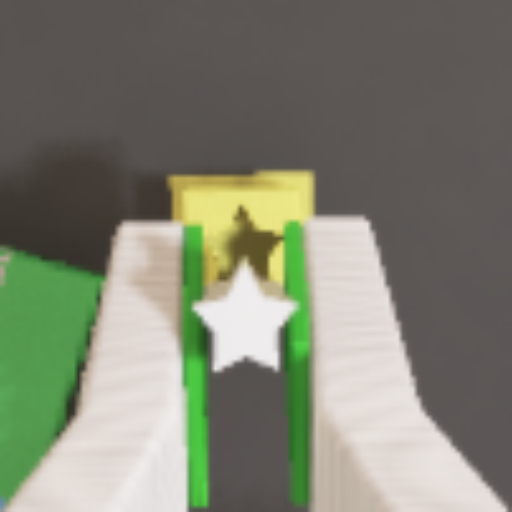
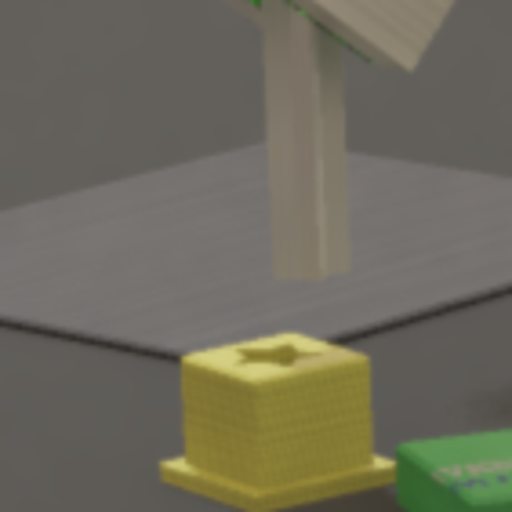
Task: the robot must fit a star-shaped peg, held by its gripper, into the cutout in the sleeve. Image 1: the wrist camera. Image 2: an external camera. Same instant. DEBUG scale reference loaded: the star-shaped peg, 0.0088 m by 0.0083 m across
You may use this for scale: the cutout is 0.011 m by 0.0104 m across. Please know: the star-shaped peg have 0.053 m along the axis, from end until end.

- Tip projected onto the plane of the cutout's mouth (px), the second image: [311, 347]
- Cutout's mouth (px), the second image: [274, 355]
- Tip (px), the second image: [308, 273]
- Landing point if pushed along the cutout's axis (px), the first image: [244, 293]
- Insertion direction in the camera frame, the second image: [0.06, 0.97, 0.26]

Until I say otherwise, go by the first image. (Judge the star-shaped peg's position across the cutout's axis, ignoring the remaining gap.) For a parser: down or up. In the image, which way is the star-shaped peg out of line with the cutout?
down
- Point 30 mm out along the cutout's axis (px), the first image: [242, 254]
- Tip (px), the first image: [244, 296]
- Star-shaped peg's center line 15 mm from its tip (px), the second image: [302, 138]
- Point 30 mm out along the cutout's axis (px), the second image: [262, 84]
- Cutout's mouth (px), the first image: [242, 250]
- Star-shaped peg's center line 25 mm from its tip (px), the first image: [245, 307]
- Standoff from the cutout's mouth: 8 mm
